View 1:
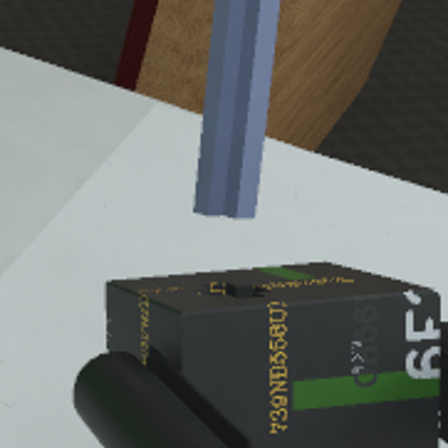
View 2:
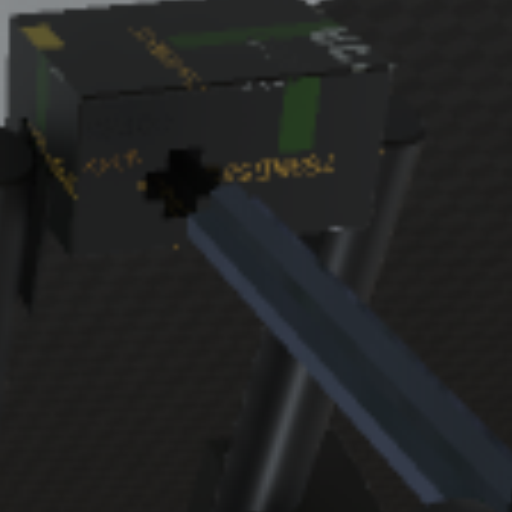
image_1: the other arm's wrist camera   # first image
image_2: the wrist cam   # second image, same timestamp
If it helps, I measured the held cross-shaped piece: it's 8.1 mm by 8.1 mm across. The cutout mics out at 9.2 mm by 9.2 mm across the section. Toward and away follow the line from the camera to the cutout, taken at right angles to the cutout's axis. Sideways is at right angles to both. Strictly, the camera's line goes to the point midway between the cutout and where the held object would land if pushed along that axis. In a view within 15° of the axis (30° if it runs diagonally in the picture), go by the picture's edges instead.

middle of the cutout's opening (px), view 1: x=232, y=290
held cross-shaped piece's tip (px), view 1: x=224, y=213
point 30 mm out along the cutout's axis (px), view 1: x=228, y=86
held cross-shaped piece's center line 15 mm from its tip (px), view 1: x=235, y=111
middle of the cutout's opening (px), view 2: x=182, y=183
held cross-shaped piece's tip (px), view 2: x=222, y=216
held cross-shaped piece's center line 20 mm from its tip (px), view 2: x=318, y=318
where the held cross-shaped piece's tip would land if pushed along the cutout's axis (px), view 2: x=182, y=173
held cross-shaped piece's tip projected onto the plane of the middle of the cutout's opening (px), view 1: x=225, y=288
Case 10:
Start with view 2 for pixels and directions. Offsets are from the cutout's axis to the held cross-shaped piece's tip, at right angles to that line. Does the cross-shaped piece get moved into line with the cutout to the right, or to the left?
left
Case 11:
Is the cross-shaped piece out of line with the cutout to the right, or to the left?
right
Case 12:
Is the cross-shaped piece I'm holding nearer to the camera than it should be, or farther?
It's nearer than it should be.
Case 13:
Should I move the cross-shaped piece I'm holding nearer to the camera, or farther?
I should move it farther.
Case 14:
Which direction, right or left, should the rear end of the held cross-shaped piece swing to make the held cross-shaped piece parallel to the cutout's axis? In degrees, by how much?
left, 0.5°
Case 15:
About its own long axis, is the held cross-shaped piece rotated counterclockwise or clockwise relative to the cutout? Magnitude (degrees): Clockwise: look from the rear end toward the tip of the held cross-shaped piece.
counterclockwise, 7.9°
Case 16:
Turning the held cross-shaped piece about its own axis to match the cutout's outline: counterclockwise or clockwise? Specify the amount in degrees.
clockwise, 7.9°
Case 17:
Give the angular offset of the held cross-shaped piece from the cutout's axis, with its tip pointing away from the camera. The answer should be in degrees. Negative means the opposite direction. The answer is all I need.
-6.4
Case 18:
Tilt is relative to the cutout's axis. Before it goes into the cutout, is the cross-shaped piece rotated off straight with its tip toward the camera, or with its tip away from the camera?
It's rotated with its tip toward the camera.
